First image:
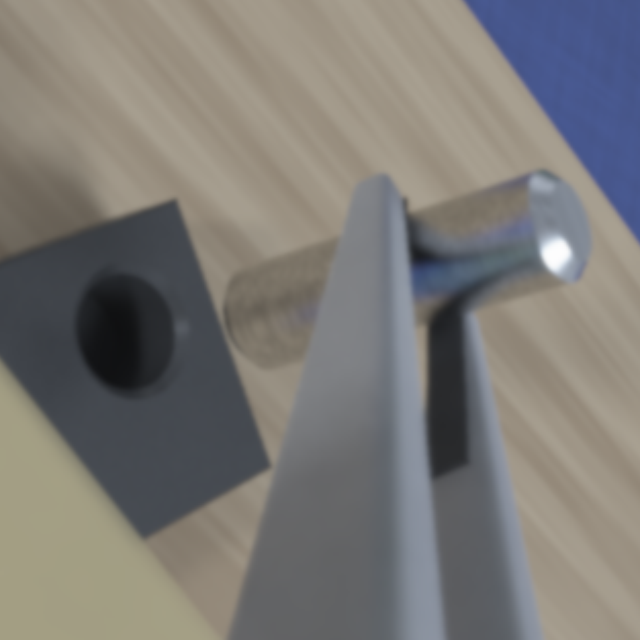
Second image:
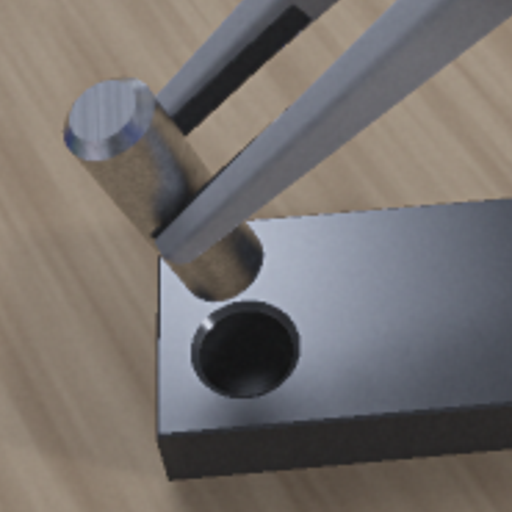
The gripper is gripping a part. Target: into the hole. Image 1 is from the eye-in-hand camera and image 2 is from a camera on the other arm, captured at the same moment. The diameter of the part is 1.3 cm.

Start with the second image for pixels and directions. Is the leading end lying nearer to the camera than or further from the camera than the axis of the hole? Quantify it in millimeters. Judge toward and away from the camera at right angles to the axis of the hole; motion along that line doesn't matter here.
Further, 2.1 mm
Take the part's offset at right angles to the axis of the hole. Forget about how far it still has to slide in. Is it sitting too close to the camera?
No
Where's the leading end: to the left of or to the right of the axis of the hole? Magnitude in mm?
Left, 0.5 mm
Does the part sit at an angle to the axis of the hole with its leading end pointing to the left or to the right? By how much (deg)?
Right, 16°
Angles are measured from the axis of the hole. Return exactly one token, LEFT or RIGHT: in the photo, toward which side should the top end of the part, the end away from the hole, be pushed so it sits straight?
RIGHT
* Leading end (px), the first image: (247, 321)
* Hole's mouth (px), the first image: (133, 330)
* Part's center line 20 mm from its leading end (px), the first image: (386, 278)
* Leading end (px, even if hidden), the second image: (227, 268)
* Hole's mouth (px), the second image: (245, 348)
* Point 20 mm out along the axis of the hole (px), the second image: (233, 283)
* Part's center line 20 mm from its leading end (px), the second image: (176, 203)
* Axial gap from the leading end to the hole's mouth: 20.9 mm
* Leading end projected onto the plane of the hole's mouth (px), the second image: (240, 337)
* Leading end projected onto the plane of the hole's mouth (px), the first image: (143, 343)
